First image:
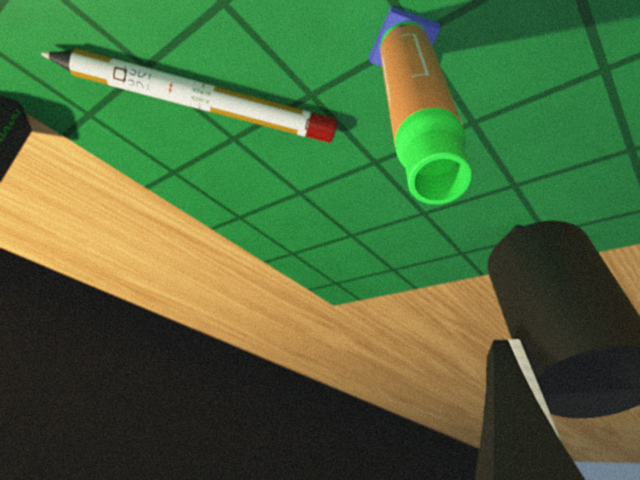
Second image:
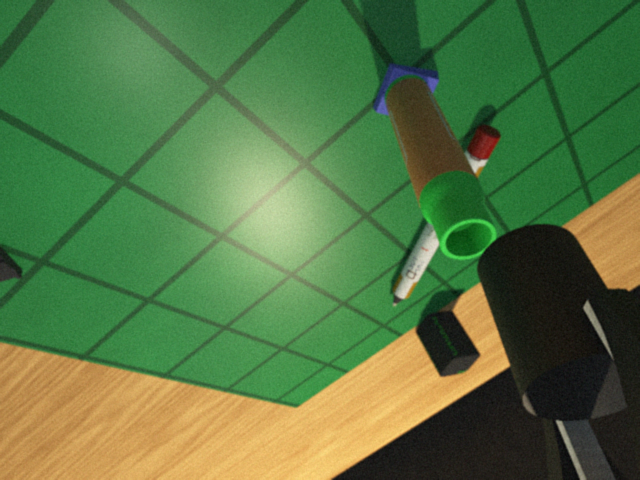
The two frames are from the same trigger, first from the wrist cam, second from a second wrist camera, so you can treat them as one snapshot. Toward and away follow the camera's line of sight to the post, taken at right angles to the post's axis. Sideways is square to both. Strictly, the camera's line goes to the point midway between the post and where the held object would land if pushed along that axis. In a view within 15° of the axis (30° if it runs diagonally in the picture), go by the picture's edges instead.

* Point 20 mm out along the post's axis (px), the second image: (490, 291)

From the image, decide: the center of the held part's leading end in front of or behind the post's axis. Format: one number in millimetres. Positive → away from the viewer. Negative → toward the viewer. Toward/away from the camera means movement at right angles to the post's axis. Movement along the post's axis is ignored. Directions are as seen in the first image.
9.7

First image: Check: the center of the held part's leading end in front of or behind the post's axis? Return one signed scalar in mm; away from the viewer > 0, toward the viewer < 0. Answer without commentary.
9.7

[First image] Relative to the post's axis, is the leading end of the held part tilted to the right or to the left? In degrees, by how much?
Left, 1°
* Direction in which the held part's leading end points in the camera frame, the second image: [0.00, -0.67, 0.75]

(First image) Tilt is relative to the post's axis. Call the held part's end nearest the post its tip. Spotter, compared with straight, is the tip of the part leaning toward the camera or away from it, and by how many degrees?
Away from the camera, 2°

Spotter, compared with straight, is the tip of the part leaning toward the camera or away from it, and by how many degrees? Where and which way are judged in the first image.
Away from the camera, 2°
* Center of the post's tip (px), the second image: (468, 240)
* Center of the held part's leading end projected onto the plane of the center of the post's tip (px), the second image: (488, 190)
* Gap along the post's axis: 26.5 mm
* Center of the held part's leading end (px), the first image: (537, 258)
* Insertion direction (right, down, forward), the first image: [0.04, -0.68, 0.74]
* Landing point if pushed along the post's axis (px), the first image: (506, 187)
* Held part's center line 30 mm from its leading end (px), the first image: (595, 376)
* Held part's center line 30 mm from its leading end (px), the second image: (584, 381)
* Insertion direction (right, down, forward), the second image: [-0.05, -0.67, 0.74]
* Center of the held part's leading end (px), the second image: (526, 260)
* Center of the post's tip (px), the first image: (440, 180)

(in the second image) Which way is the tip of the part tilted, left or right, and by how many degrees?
Right, 2 degrees

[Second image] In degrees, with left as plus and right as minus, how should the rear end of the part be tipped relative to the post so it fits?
-2°
